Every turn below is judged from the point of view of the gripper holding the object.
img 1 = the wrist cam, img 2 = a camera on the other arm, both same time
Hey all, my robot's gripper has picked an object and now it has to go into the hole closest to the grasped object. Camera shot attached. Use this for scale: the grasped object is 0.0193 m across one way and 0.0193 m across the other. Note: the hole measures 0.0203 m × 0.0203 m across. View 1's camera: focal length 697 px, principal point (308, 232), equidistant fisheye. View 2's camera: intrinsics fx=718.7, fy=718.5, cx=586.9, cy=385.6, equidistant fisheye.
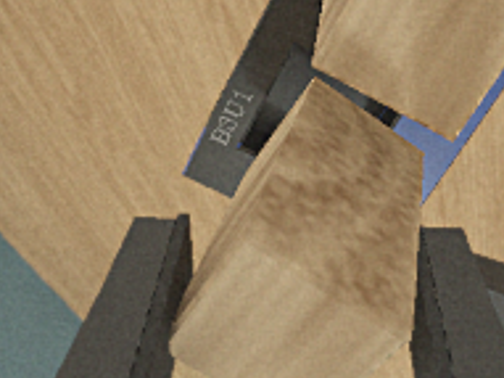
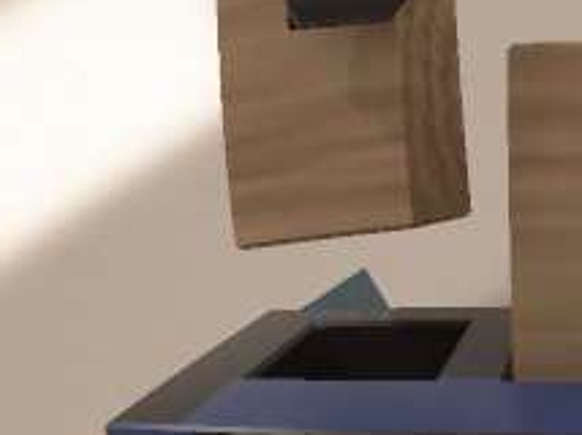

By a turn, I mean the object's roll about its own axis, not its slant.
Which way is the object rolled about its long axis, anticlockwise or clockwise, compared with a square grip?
clockwise

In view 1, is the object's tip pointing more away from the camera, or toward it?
away

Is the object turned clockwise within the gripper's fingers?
yes
